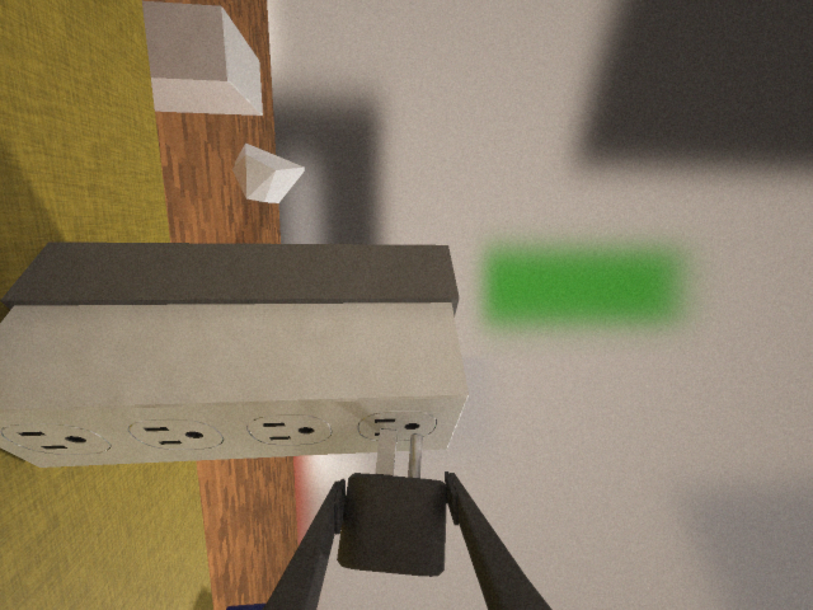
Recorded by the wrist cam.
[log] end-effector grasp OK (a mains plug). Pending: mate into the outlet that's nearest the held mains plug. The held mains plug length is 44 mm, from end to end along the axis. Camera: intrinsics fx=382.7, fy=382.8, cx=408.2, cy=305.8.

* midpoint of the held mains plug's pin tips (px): [402, 433]
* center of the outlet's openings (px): [397, 427]
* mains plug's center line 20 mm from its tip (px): [397, 489]
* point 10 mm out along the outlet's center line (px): [398, 452]
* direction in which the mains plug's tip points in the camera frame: [0.08, -0.88, 0.46]
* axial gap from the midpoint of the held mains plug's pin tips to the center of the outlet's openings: 2.8 mm
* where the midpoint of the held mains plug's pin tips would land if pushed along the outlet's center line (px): [401, 426]
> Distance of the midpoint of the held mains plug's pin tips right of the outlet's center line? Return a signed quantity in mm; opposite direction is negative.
1.7
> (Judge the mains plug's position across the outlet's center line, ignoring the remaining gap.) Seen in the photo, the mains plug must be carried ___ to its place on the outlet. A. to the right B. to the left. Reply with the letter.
B
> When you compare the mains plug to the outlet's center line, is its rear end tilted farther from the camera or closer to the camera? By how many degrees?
12.8° farther
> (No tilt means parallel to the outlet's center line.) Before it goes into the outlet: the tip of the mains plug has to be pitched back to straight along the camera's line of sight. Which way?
Away from the lens
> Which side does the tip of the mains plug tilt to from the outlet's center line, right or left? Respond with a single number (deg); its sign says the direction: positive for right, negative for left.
8.7
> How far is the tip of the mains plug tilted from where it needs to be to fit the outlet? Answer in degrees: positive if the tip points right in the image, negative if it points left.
+8.7°
